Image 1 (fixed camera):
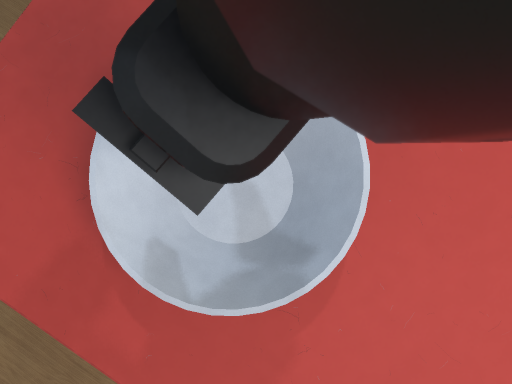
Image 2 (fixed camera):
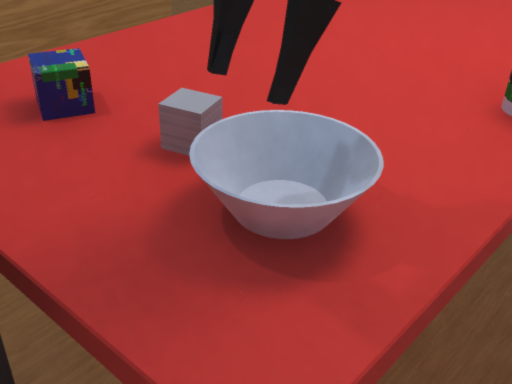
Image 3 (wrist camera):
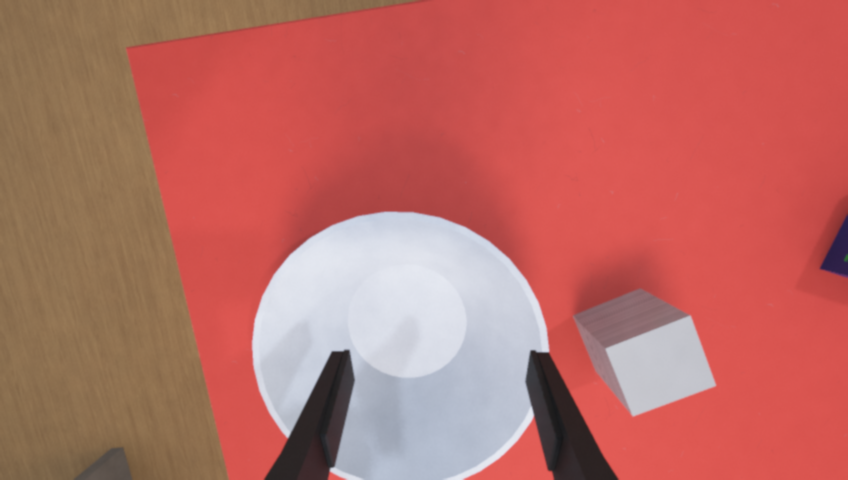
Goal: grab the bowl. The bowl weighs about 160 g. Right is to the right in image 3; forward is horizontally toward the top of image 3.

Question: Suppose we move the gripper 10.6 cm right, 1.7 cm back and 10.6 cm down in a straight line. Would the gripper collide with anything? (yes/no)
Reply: yes
